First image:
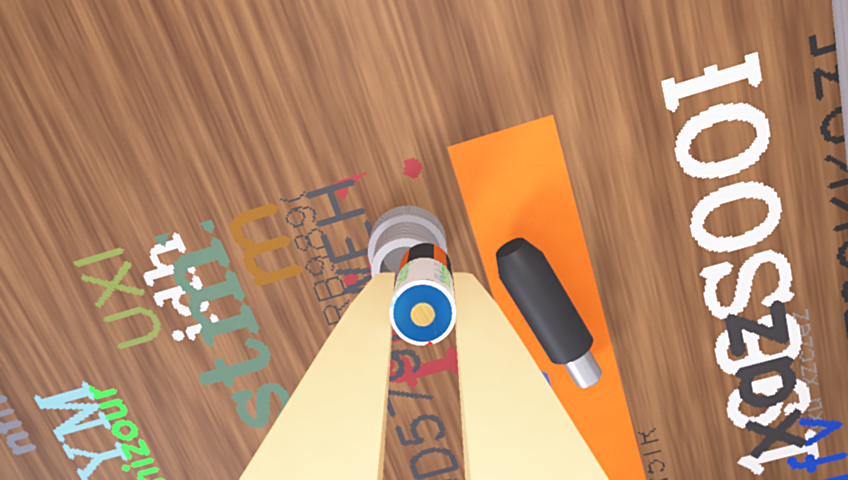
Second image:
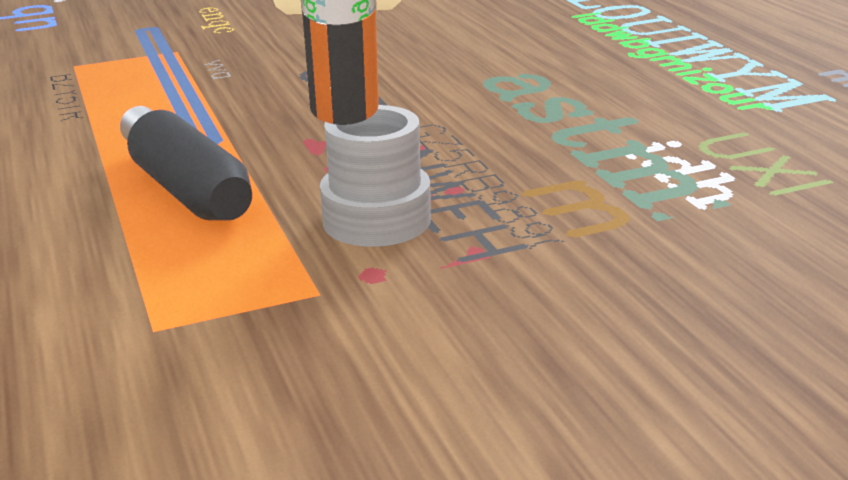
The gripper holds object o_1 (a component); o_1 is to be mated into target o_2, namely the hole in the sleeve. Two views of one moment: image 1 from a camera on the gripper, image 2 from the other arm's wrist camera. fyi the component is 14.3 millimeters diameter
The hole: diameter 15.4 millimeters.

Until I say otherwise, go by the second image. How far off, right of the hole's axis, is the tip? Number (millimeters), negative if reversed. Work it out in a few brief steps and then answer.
Tip at (344, 106), hole at (371, 122)
Gap along the axis ≈ 5.1 mm
Pushed straight in, it lands at (345, 129)
Its miss has a component of 26.4 px left
Scale that way ≈ 4.72 px/mm
Offset = 26.4 / 4.72 = 5.6 mm
So: -5.6
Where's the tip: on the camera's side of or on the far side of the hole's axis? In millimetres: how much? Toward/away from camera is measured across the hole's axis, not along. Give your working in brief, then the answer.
The second image: tip at (344, 106), hole at (371, 122)
The first image: tip at (425, 267), hole at (406, 271)
Let g be the gap along the axis, d the offset away from the second image's camera, and s the offset to the right in the second image
s ≈ -5.6 mm
In the second image it looks 3.5 mm out along the axis: 0.93 g + 0.38 d + 0.01 s = 3.5
In the first image it looks -1.3 mm out along the axis: 0.4 g + 0.92 d + 0.07 s = -1.3
Solving: g = 5.1 mm, d = -3.2 mm
So: Camera's side, 3.2 mm
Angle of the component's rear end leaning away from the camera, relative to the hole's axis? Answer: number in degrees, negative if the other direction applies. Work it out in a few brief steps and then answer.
If it were straight, the component would be seen about 69° from end-on
It's seen about 57° from end-on
Its rear end leans 69 - 57 = 12° towards the camera, so its tip points away from the camera
So: -12
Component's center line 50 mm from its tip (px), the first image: (422, 313)
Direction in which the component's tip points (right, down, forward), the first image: [0.01, -0.16, 0.99]
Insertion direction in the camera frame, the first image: [0.00, -0.36, 0.93]
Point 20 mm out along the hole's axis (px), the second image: (367, 31)
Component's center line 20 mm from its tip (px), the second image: (339, 20)
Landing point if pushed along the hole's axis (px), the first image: (425, 260)
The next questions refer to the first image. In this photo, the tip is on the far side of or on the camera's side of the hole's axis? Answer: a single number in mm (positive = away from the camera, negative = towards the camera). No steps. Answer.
-3.4
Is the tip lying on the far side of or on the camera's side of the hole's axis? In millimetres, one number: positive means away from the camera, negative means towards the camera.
-3.4
